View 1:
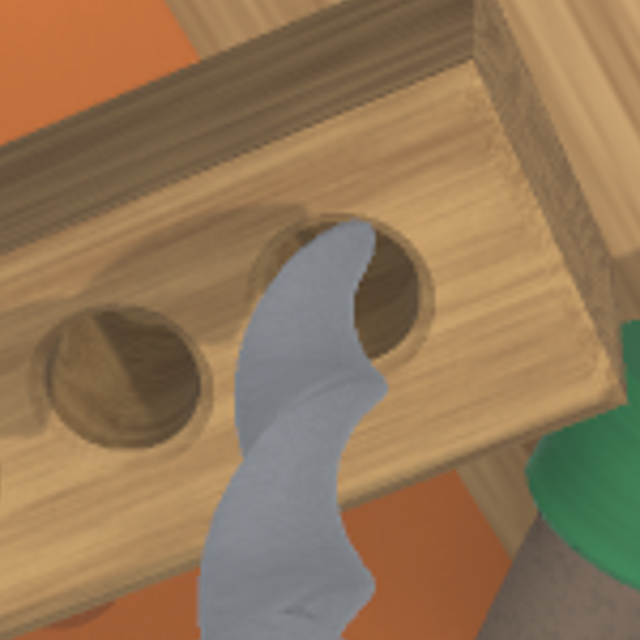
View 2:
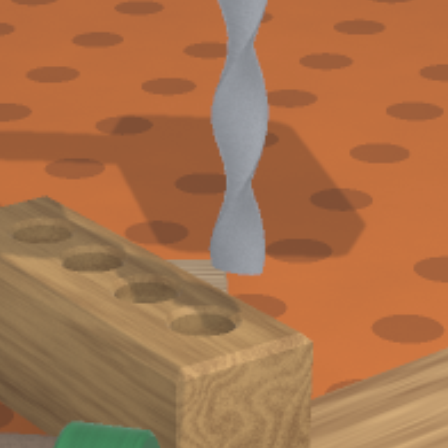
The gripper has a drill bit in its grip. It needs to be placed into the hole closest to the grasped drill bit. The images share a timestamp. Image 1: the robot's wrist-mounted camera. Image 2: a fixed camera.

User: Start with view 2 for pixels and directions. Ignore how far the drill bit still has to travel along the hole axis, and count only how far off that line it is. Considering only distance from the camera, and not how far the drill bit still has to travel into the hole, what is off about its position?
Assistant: It is too far from the camera

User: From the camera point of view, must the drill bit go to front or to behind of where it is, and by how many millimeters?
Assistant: To front, 2.1 mm

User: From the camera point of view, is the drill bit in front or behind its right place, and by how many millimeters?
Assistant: Behind, 2.1 mm

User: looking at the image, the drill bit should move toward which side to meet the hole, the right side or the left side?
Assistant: the left side

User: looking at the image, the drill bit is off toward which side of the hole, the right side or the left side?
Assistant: the right side
